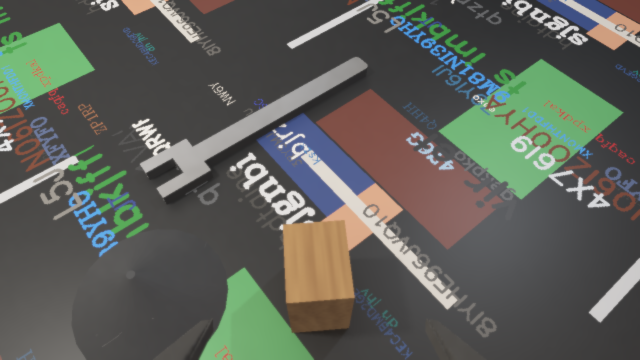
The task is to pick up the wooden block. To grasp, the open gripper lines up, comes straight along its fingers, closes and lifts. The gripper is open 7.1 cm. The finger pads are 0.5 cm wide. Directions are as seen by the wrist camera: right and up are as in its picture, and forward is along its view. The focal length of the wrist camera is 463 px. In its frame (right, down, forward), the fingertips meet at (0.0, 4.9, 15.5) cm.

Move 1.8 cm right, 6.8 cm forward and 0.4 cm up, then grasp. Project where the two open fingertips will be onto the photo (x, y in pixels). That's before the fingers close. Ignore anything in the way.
(283, 271) and (430, 271)

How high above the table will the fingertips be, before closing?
1.3 cm

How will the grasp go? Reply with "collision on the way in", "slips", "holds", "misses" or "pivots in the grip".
holds
